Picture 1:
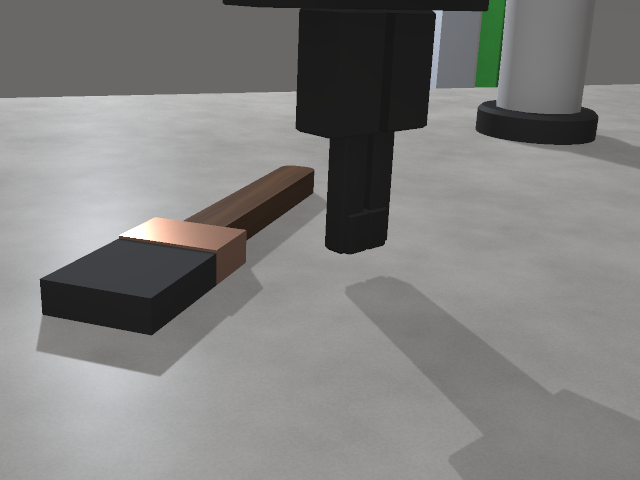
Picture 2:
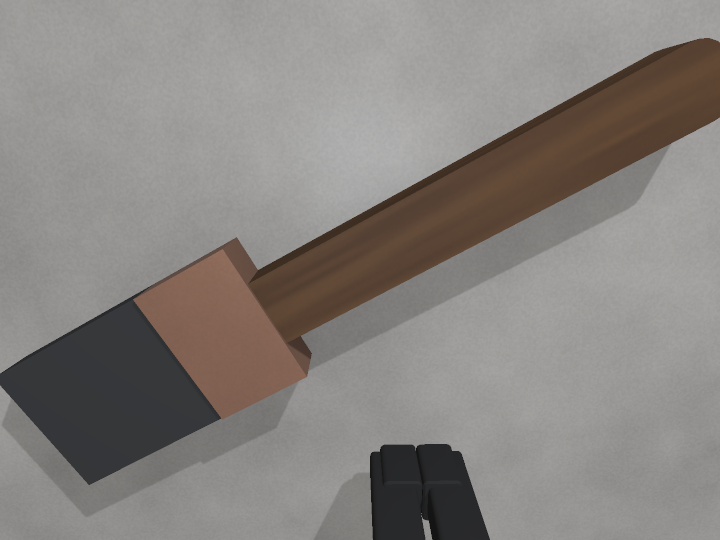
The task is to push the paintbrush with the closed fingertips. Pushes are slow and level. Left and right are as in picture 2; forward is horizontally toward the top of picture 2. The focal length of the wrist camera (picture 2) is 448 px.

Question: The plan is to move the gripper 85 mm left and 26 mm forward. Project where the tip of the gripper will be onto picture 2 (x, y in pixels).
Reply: [99, 382]

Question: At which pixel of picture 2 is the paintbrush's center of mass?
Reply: [293, 294]

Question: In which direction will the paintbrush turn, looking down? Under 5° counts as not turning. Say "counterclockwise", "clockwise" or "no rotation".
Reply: clockwise
